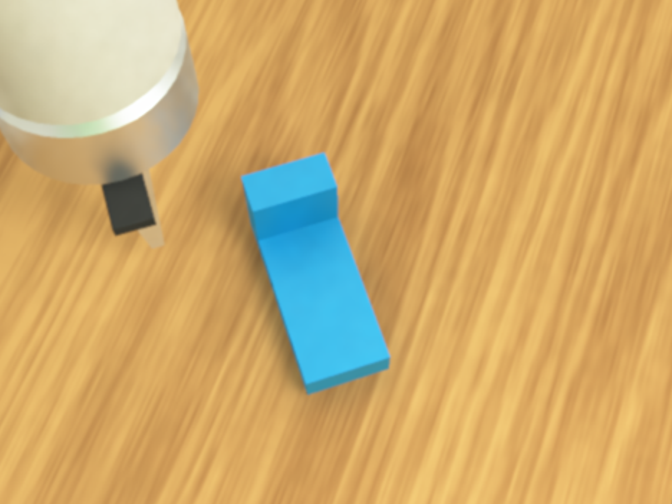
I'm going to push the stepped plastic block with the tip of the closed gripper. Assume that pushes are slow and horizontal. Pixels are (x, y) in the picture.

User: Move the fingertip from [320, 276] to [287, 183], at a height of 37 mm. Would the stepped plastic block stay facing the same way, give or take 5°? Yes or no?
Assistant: Yes
